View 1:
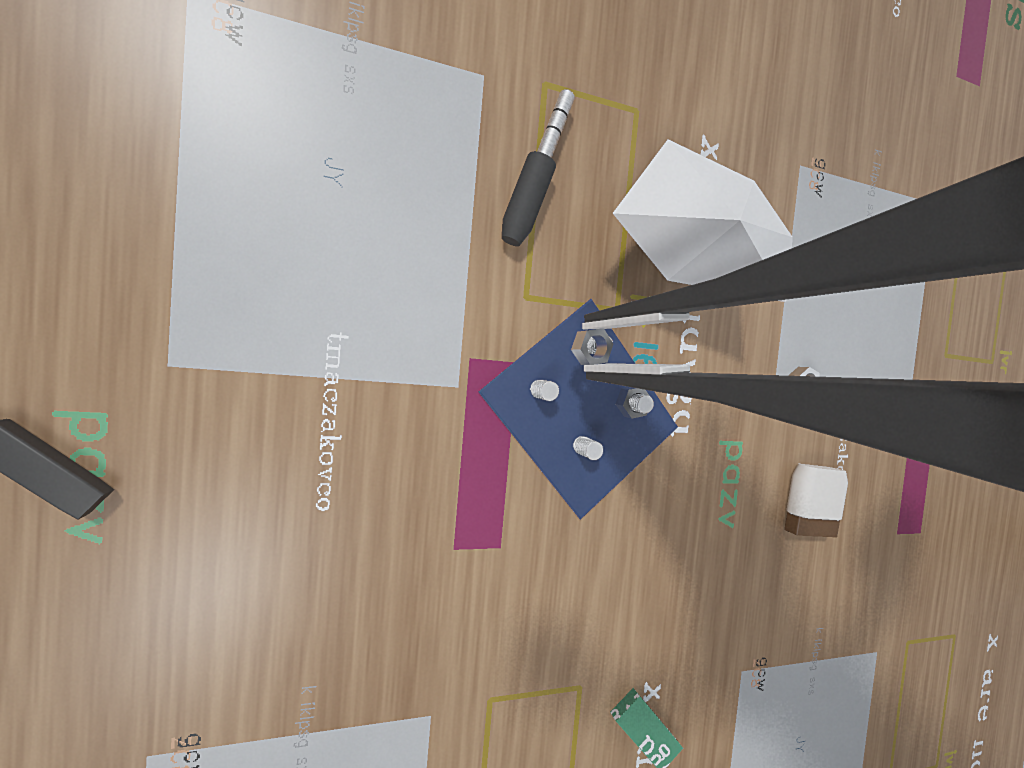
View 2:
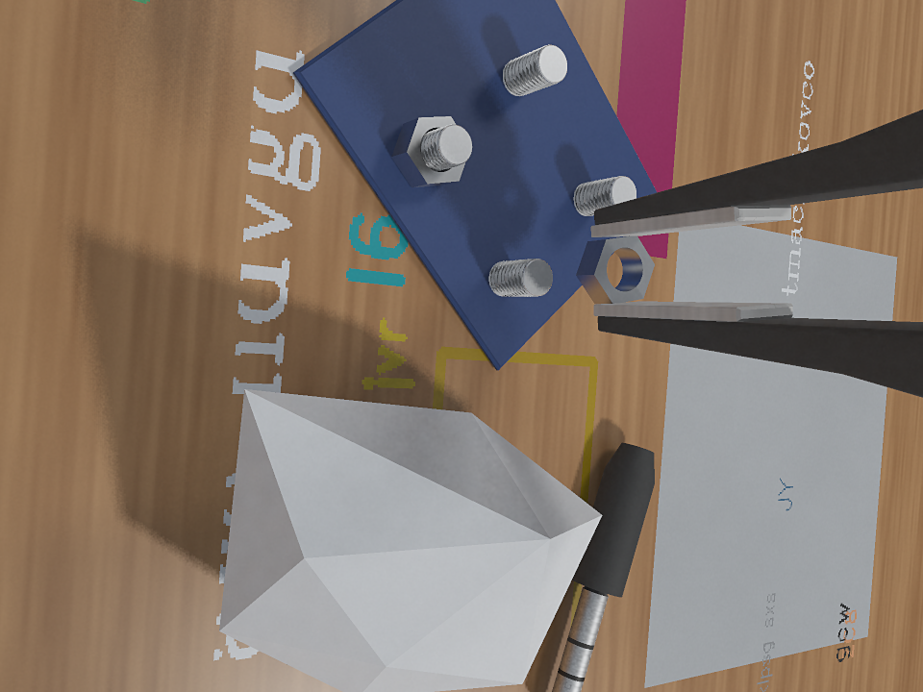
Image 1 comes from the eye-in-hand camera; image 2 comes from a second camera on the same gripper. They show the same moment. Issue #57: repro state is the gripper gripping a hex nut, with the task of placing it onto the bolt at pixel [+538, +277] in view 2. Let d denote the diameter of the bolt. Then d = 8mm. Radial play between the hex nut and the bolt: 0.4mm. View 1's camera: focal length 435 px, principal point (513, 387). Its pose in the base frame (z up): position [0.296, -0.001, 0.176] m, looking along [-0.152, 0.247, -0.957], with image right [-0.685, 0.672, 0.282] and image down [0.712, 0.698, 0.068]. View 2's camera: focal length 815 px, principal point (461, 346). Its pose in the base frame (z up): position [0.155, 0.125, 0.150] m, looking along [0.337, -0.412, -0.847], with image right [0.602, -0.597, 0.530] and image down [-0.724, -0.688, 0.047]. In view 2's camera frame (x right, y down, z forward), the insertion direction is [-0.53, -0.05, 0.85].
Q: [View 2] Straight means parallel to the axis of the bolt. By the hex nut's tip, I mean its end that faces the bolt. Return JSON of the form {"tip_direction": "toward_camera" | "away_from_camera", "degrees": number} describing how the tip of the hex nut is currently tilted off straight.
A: {"tip_direction": "away_from_camera", "degrees": 7}
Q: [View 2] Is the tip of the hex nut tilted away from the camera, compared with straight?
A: Yes
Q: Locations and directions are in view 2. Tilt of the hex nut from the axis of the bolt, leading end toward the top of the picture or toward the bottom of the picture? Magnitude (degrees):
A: 0°
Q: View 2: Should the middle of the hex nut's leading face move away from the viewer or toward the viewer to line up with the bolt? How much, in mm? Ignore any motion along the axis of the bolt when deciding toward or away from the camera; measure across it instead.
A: Toward, 11.5 mm
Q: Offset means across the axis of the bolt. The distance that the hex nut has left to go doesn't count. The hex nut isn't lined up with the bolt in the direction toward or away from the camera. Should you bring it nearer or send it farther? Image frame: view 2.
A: Nearer
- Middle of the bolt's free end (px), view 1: (604, 344)
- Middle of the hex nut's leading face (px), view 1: (587, 347)
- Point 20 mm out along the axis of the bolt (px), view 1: (631, 342)
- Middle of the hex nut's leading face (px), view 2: (605, 270)
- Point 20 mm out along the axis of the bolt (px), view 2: (604, 274)
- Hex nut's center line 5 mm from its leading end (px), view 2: (619, 269)
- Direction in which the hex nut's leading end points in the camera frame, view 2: [-0.42, -0.06, 0.91]
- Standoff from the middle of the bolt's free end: 7.4 mm
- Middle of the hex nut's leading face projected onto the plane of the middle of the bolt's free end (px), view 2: (581, 271)
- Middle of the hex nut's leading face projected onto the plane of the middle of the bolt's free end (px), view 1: (578, 347)
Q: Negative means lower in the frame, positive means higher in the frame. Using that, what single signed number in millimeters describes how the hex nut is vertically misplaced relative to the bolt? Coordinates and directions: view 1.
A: -0.8 mm
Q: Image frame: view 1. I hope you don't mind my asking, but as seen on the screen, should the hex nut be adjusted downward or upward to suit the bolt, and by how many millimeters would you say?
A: Upward, 0.8 mm
